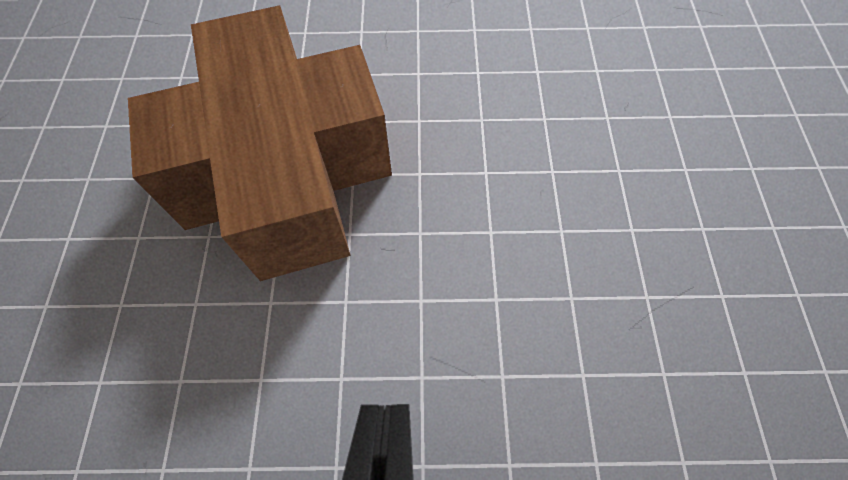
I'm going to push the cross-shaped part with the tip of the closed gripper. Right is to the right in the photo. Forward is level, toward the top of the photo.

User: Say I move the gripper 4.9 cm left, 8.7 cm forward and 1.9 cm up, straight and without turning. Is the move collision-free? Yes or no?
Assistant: No

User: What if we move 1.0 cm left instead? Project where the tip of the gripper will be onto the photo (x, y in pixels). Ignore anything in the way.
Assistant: [346, 428]

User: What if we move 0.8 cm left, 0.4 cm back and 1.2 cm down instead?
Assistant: [358, 448]
